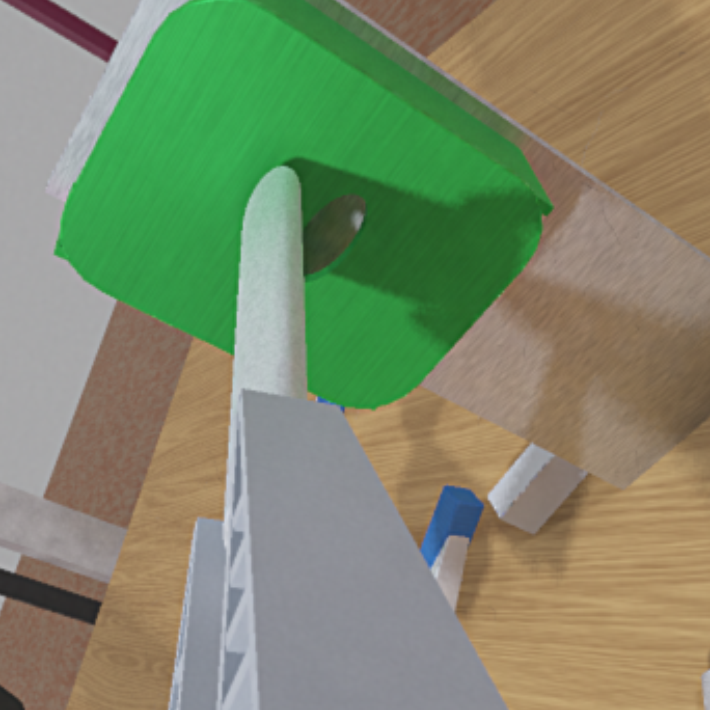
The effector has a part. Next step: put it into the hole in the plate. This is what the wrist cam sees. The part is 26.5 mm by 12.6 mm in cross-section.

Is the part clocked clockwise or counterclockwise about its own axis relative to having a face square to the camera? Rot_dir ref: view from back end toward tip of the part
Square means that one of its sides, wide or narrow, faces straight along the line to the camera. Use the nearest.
Clockwise
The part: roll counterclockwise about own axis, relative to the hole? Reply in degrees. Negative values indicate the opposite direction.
16
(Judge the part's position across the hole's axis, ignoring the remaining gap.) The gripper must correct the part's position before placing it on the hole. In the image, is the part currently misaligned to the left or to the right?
To the left
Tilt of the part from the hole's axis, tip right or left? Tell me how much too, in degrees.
Right, 3 degrees
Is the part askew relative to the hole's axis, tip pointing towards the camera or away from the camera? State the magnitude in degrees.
0 degrees
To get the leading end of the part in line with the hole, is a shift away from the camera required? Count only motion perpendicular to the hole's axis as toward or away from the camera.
Yes
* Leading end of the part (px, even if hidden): (271, 215)
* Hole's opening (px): (328, 239)
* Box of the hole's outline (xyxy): [290, 194, 367, 281]
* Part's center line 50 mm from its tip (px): (269, 336)
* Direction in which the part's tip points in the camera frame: [-0.01, -0.68, 0.74]
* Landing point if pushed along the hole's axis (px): (270, 202)
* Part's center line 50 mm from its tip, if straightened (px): (282, 333)
